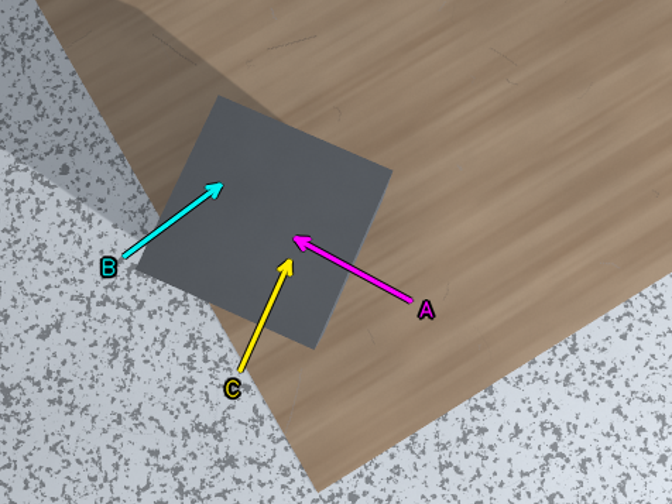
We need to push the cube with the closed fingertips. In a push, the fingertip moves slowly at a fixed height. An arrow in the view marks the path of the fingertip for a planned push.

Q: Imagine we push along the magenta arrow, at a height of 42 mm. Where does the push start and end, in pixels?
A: From (410, 300) to (296, 238)

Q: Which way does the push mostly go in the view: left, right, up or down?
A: left

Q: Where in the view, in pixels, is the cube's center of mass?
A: (276, 229)

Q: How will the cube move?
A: It slides along with almost no turn.
